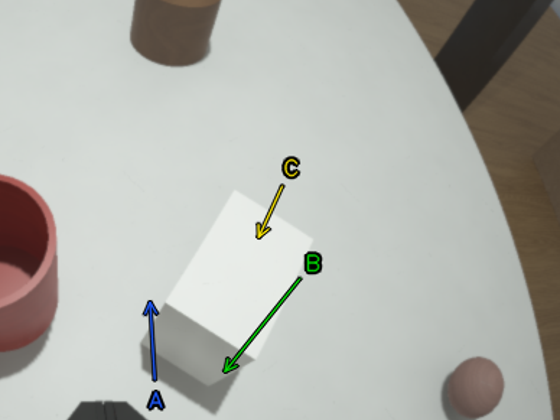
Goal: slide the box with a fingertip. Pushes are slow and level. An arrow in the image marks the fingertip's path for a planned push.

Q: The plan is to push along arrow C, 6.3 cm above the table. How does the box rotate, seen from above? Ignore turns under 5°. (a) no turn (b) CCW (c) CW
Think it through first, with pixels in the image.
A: The push goes from (282, 185) to (258, 236).
In the image, it goes mostly down.
The center of mass is at (222, 295). Projected to the push's height, it's at (238, 278).
The push's line passes through the center of mass.
Pushing down, through the center of mass, slides it with almost no turn.
Answer: a
